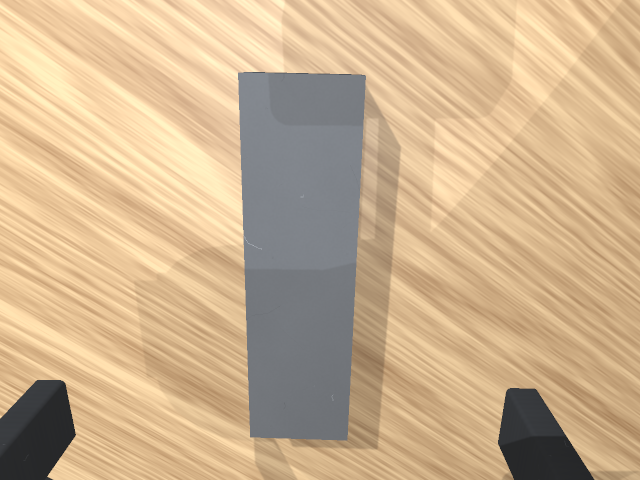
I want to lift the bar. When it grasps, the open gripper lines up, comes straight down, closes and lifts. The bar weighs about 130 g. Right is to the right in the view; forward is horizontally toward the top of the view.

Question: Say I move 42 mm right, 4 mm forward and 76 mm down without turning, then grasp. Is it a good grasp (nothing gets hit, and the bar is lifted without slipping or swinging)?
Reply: No.

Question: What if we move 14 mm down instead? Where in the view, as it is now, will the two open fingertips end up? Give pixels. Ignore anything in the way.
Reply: (98, 373) and (483, 380)

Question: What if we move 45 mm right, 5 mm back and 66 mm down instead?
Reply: (284, 303) and (563, 307)

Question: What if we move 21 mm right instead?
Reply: (156, 409) and (589, 417)

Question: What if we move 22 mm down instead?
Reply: (110, 358) and (475, 364)

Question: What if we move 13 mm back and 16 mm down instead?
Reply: (108, 407) and (476, 414)

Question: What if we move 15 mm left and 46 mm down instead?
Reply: (96, 316) and (407, 321)
